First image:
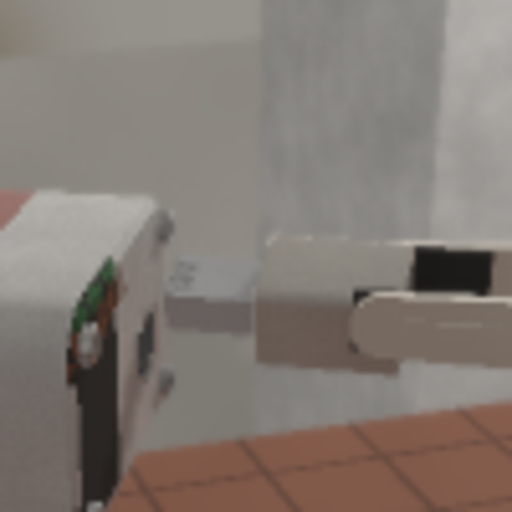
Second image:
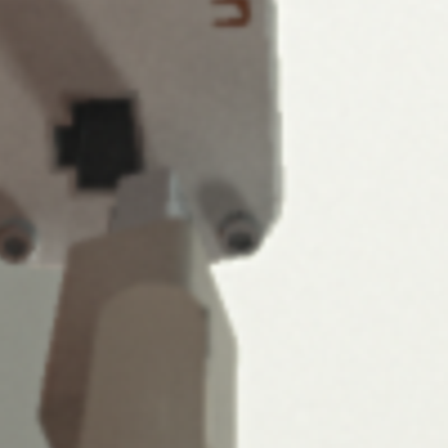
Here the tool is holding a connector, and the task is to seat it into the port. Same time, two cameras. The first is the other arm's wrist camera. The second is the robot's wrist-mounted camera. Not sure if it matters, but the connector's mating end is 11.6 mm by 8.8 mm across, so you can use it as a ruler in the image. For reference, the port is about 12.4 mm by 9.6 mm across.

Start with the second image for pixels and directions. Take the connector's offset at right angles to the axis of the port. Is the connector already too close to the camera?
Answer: No
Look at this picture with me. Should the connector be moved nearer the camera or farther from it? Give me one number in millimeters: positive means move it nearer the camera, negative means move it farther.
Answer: +6.2 mm
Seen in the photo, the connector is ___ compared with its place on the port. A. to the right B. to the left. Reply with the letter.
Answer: A
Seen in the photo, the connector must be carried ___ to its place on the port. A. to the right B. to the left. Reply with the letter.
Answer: B
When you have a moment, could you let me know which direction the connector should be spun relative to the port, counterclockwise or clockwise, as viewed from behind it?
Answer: Clockwise
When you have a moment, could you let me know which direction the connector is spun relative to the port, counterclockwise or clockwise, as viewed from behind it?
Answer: Counterclockwise
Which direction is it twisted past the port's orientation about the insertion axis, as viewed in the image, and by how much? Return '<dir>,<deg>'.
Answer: counterclockwise,15
